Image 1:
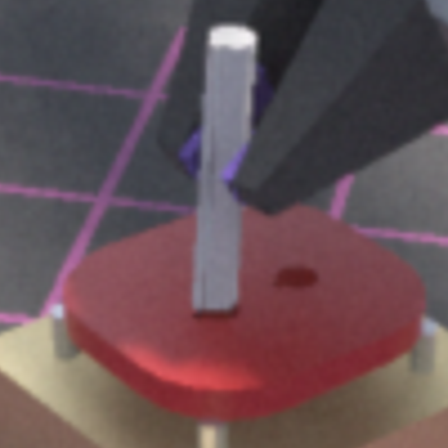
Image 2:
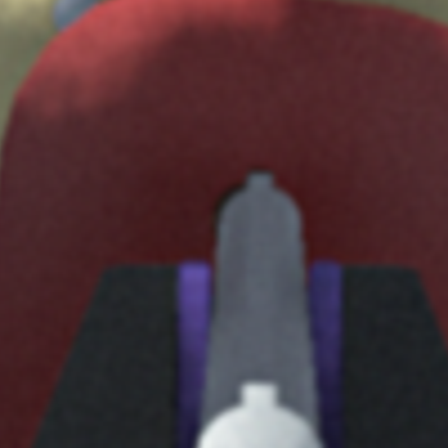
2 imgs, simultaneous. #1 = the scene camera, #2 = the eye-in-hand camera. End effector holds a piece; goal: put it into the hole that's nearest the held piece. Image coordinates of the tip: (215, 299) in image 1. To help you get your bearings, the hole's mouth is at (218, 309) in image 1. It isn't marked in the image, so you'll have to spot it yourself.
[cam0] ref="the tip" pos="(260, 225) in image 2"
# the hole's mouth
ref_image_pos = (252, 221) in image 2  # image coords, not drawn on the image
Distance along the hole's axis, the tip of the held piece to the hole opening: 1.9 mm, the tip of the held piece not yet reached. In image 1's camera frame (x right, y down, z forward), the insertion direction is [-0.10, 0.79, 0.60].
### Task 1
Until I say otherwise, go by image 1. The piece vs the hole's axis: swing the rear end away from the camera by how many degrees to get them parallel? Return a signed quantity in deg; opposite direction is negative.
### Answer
-1.4
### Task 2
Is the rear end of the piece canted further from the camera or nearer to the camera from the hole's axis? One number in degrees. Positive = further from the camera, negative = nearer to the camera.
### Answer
1.4
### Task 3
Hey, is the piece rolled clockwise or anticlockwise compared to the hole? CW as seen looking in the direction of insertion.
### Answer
anticlockwise
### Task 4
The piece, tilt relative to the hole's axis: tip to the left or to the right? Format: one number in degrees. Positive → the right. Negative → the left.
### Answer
-3.3
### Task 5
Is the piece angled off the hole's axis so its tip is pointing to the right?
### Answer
no
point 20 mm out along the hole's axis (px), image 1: (218, 215)
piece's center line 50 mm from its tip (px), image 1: (231, 51)
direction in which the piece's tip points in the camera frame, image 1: [-0.15, 0.81, 0.57]
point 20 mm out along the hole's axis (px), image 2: (257, 274)
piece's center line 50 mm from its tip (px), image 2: (259, 442)
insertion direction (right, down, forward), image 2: [-0.02, -0.25, 0.97]
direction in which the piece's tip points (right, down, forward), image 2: [0.00, -0.30, 0.95]
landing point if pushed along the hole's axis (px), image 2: (259, 220)
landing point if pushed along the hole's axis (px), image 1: (215, 307)
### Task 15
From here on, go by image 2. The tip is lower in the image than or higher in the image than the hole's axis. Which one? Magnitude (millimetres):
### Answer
higher, 0.1 mm
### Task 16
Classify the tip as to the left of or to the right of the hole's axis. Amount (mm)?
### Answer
right, 0.7 mm
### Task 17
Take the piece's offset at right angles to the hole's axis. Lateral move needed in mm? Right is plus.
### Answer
-0.7 mm
